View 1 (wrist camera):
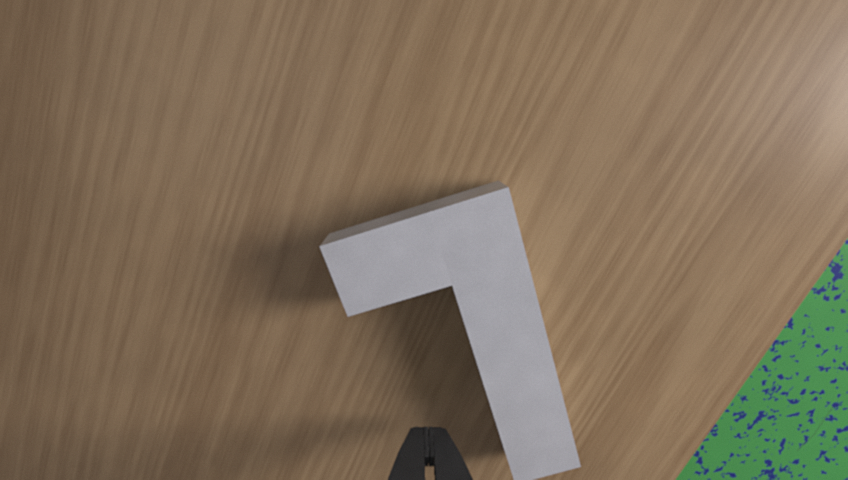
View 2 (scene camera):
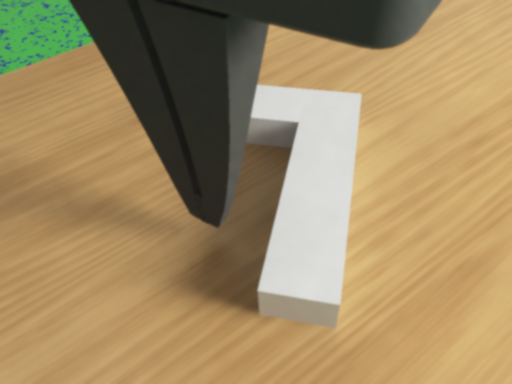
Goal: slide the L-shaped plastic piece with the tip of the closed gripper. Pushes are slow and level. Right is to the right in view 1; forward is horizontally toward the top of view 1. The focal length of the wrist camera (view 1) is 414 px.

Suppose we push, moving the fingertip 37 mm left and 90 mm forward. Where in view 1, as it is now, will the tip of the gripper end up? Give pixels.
(318, 209)

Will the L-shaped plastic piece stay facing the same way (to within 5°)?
No
